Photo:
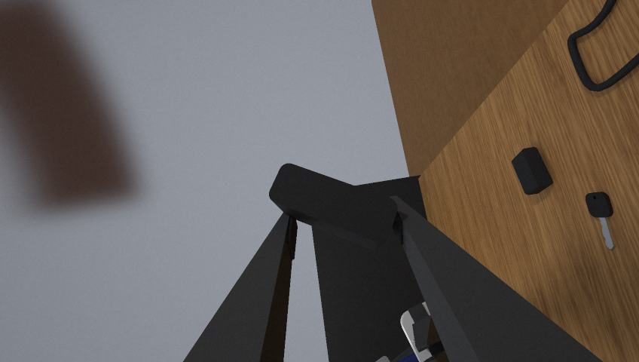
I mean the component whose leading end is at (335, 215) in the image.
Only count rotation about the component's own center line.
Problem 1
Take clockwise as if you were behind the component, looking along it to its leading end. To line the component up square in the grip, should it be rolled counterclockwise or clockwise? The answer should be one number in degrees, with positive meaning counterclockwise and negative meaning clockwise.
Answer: 29.2
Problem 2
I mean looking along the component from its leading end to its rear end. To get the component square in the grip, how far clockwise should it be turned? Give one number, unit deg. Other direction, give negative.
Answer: 29.2
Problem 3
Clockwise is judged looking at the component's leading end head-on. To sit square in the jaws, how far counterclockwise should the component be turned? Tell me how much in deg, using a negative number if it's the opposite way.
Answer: -29.2
